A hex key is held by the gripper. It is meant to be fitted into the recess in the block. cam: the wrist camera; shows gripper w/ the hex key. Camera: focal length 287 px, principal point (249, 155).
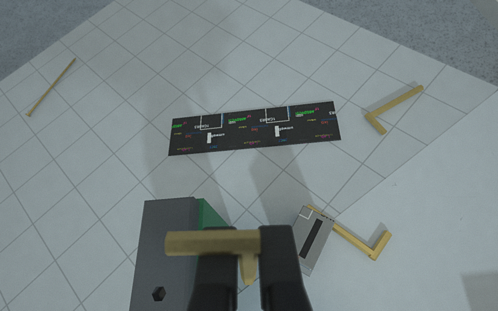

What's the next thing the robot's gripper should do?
Swing the hex key's back end 6° down in the image and 8° away from the camera, pivoting on its tip. Shift the hex key 10 mm down in the image and 34 mm away from the camera. Then guide it straight in.
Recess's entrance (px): (158, 293)
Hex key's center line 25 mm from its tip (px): (248, 264)
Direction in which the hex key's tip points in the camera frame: [0.00, 0.53, 0.85]
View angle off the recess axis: 25°
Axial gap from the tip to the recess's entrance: 3 mm
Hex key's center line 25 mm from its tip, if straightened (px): (234, 272)
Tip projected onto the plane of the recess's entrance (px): (249, 278)
